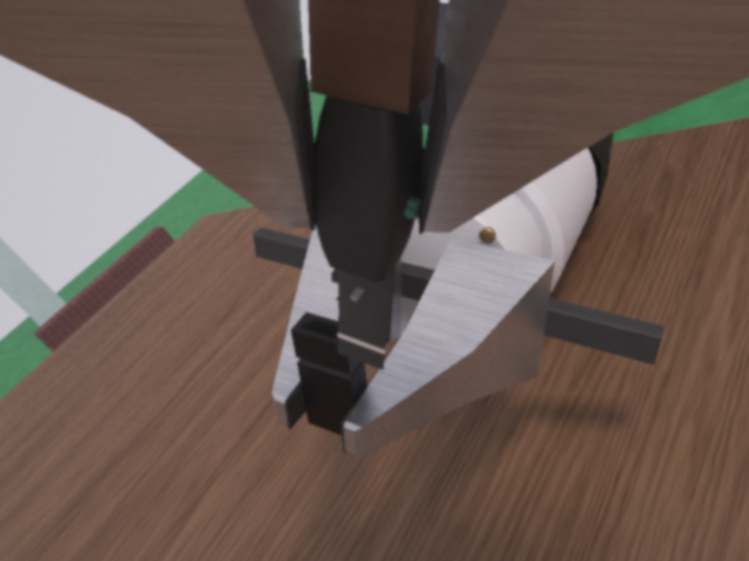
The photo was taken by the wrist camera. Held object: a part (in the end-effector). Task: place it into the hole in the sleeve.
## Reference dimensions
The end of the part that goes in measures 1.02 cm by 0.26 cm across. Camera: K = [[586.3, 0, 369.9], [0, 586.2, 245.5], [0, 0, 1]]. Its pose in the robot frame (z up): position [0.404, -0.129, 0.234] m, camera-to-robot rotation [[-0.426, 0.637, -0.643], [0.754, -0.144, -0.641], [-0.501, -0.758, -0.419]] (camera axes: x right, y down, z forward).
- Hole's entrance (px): (325, 328)
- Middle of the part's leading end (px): (363, 357)
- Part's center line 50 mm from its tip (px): (370, 132)
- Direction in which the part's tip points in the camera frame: [-0.03, 0.80, 0.60]
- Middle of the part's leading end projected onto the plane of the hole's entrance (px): (363, 362)
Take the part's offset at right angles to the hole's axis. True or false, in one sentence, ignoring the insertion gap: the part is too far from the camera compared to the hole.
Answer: False, it is not too far from the camera.
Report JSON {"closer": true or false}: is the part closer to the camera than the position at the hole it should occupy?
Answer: {"closer": true}
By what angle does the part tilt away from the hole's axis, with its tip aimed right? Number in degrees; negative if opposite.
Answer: -5
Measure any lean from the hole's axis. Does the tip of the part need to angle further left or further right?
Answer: Further right
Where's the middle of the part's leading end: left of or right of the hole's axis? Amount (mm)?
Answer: Right, 7.1 mm
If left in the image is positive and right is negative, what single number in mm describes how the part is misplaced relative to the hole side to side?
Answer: -7.1 mm
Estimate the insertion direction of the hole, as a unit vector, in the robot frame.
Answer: [0.14, -0.42, -0.89]
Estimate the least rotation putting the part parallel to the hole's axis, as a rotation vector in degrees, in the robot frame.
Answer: [6, 0, 1]
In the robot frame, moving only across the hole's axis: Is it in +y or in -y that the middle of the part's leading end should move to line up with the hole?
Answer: -y
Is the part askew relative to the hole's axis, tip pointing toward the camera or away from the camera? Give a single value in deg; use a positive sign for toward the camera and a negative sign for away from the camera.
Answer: -4
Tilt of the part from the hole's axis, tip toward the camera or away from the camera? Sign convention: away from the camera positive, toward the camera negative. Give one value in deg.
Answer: 4
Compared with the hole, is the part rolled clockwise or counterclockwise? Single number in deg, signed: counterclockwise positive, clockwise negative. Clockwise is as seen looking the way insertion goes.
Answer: 1
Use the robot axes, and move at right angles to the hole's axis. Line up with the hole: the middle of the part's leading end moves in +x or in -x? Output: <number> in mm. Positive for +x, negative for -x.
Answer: -5.9
